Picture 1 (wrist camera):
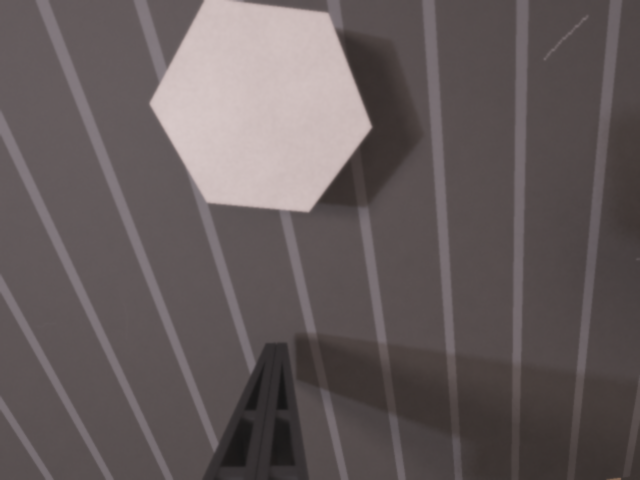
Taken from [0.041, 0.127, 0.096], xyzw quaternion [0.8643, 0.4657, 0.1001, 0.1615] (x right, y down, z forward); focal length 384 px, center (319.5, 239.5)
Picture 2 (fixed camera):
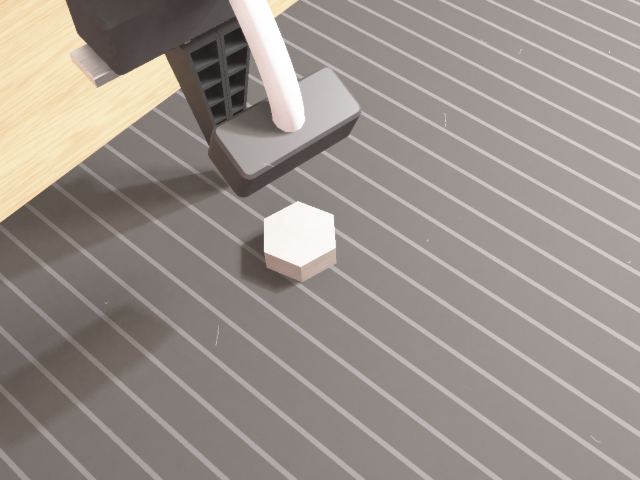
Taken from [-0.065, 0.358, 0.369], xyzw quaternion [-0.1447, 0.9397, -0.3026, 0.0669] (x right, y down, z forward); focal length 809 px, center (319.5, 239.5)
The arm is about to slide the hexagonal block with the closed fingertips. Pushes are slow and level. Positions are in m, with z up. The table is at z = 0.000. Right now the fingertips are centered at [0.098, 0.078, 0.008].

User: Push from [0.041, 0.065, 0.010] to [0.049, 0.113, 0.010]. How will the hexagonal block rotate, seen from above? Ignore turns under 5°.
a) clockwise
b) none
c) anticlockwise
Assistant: c
